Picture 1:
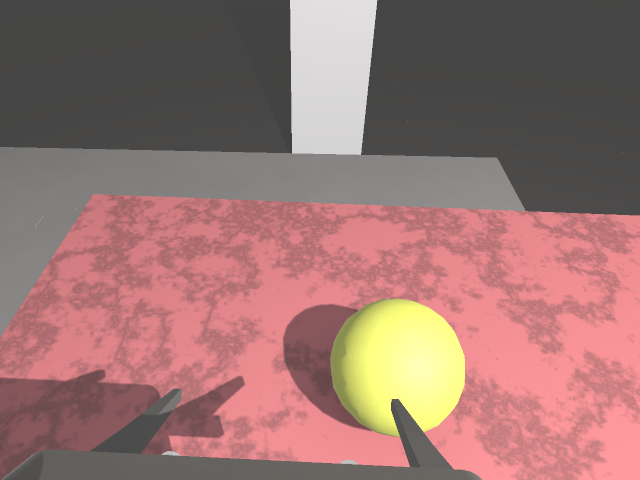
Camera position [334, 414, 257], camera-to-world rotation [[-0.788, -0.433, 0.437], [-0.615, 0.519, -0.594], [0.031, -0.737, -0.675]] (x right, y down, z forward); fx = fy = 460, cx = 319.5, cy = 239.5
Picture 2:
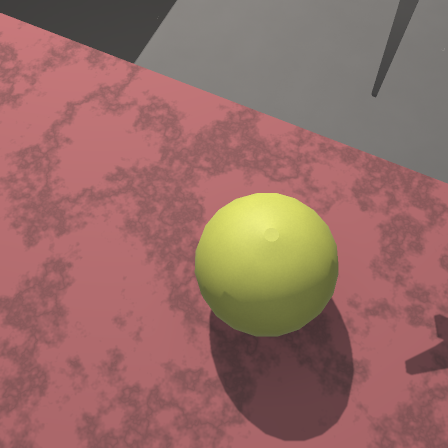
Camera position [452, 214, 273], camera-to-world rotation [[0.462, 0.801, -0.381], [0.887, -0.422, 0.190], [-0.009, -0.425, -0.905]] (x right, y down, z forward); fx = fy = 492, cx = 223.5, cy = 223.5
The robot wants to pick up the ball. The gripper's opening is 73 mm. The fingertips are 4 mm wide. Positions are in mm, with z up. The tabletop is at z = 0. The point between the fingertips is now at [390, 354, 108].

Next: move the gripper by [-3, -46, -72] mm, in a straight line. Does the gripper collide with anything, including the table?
Yes

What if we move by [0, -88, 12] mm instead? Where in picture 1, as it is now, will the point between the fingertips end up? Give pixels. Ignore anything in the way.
[416, 241]

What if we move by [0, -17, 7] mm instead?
[317, 354]
